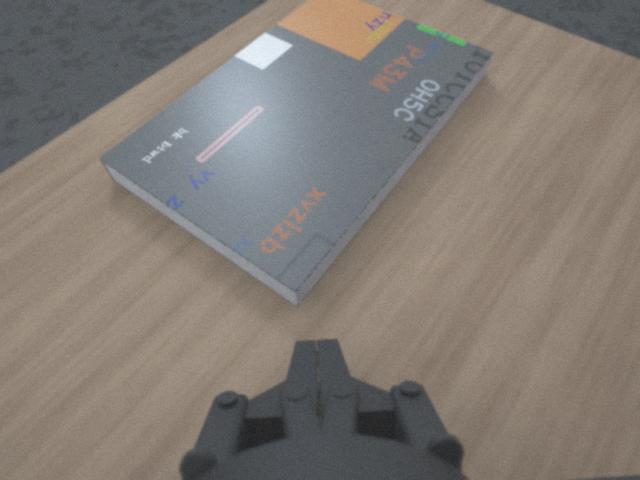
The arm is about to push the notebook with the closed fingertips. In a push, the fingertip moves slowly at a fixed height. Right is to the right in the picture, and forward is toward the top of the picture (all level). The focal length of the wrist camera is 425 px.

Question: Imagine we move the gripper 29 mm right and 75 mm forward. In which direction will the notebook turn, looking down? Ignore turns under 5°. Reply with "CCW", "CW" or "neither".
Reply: neither
